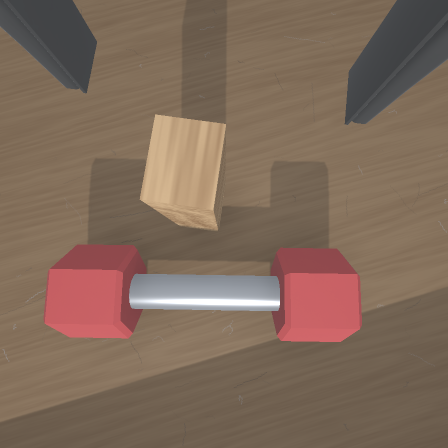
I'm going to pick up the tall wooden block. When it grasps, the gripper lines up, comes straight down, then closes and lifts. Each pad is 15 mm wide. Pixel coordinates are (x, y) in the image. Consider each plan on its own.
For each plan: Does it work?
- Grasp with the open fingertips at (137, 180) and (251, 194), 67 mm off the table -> Yes
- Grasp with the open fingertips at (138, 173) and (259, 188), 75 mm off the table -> Yes
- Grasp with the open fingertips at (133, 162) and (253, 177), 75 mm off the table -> Yes
